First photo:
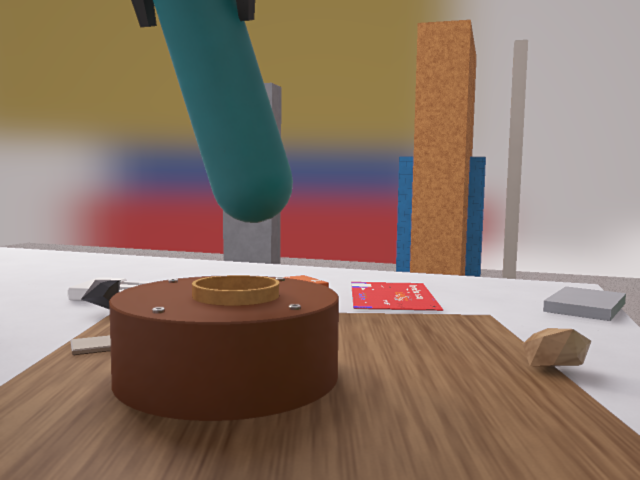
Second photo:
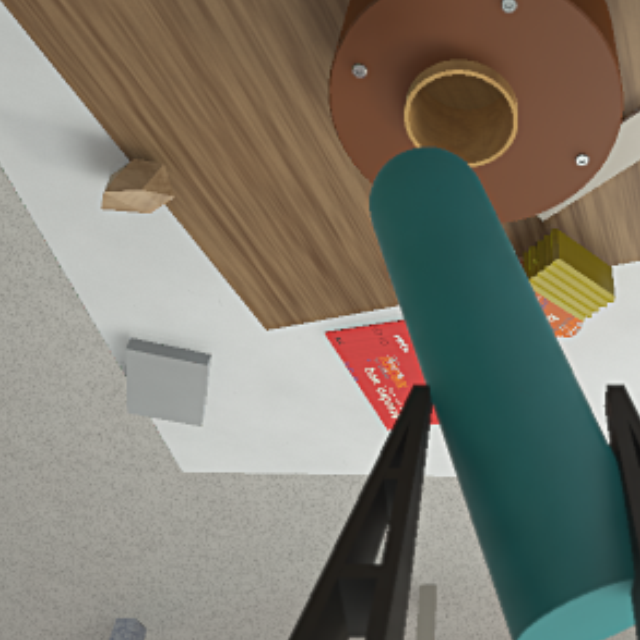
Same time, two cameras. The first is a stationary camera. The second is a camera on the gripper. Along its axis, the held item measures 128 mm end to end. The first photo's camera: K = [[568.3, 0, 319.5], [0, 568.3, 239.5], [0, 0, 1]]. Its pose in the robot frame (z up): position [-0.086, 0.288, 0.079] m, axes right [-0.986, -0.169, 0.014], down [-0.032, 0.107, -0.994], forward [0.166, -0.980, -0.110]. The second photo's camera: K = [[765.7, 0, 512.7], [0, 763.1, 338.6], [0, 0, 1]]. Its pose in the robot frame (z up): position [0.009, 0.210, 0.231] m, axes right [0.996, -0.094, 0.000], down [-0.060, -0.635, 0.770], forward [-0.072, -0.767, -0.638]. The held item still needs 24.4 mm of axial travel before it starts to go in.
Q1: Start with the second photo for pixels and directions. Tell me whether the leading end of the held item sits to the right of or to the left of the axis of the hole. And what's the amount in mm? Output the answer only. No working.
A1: 11.8 mm left

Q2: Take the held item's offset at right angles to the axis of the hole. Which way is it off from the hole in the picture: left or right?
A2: Left

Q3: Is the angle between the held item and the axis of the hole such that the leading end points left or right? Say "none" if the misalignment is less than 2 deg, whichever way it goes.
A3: Left
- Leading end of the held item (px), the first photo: (264, 220)
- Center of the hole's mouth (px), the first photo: (236, 282)
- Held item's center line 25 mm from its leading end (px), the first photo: (244, 157)
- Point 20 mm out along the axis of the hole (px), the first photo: (236, 230)
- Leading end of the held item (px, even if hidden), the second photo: (413, 171)
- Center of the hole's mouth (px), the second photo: (461, 121)
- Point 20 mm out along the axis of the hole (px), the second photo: (458, 163)
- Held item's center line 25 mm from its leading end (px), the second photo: (438, 231)
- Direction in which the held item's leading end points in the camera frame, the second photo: [-0.33, -0.74, 0.59]
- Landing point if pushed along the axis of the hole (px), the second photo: (420, 119)
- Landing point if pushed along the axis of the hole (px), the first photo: (264, 284)
